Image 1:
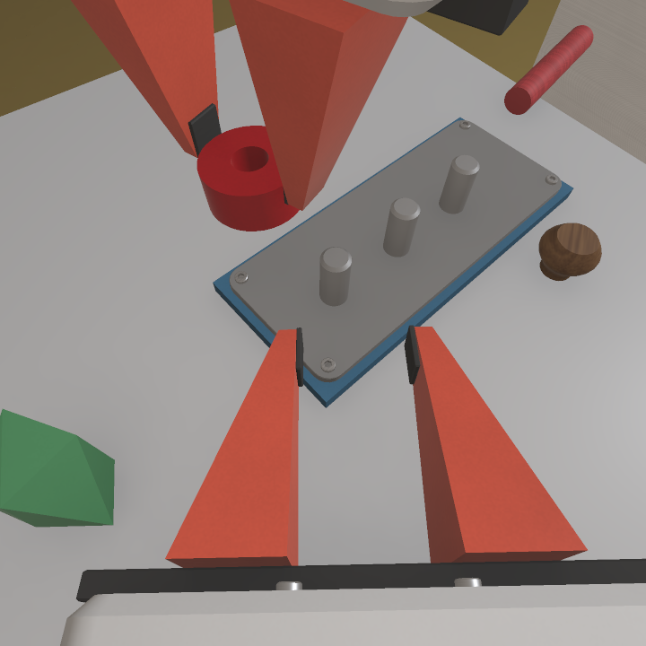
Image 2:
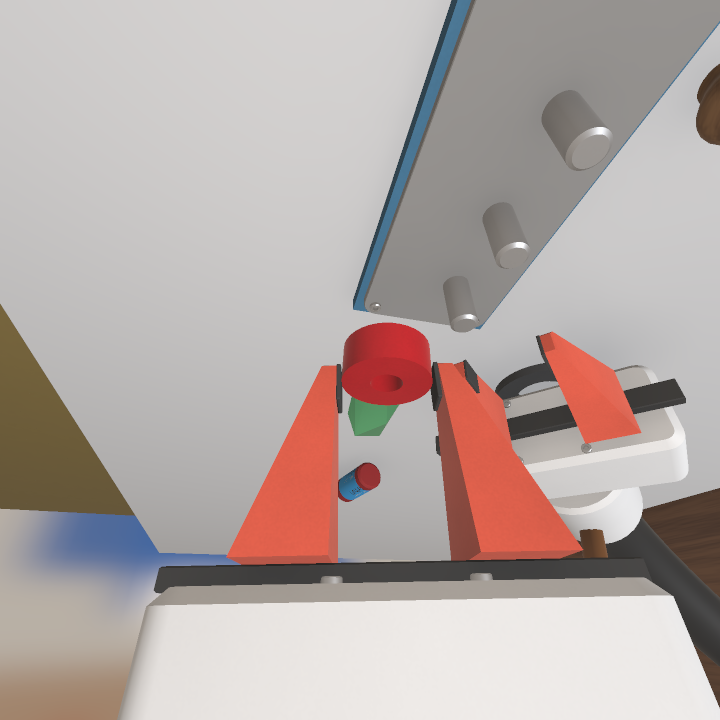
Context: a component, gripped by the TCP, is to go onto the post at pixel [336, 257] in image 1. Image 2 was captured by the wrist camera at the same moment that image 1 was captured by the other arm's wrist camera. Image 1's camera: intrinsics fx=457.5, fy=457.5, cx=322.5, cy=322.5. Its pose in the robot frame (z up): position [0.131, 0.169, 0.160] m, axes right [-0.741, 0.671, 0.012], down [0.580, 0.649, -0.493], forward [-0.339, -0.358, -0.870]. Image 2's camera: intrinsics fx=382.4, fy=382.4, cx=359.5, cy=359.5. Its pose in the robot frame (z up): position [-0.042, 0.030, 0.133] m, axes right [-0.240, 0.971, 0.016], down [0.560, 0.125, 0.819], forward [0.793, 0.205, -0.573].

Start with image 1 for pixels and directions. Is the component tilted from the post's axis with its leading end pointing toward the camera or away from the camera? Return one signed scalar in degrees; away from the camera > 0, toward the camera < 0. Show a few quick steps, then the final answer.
If it were straight, the component would be seen about 45° from end-on
It's seen about 48° from end-on
Its rear end leans 48 - 45 = 3° away from the camera, so its leading end points toward the camera
=> -3

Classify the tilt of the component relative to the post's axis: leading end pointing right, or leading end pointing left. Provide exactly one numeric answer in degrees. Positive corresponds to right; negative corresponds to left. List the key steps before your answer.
Leading end at (257, 195)
10 mm back along its center line: (252, 172)
If it were straight, that would be at (253, 172)
The difference has a component of 1.2 px left
At about 3.13 px/mm, that's 1.2 / 3.13 = 0.4 mm
Its rear end leans asin(0.4 / 10) = 2° that way, so its leading end points right
=> 2

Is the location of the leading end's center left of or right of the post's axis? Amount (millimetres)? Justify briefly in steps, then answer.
Leading end at (257, 195), post at (336, 257)
Gap along the axis ≈ 11.1 mm
Pushed straight on, it lands at (260, 218)
Its miss has a component of 73.1 px left
Scale that way ≈ 2.85 px/mm
Offset = 73.1 / 2.85 = 25.6 mm
=> left, 25.6 mm

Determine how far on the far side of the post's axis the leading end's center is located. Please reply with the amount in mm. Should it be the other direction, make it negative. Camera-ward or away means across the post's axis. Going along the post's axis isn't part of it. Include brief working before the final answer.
Image 1: leading end at (257, 195), post at (336, 257)
Image 2: leading end at (386, 350), post at (464, 325)
Let g be the gap along the axis, d the offset away from image 1's camera, and s the offset to the right in image 1
s ≈ -25.7 mm
In image 1 it looks 19.1 mm out along the axis: 0.61 g + 0.78 d + 0.1 s = 19.1
In image 2 it looks 2.2 mm out along the axis: 0.79 g - 0.59 d - 0.19 s = 2.2
Solving: g = 11.0 mm, d = 19.2 mm
=> 19.2
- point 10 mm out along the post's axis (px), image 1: (337, 238)
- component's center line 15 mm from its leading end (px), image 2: (386, 383)
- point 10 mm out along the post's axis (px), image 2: (469, 345)
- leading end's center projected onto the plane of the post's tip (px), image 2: (384, 327)
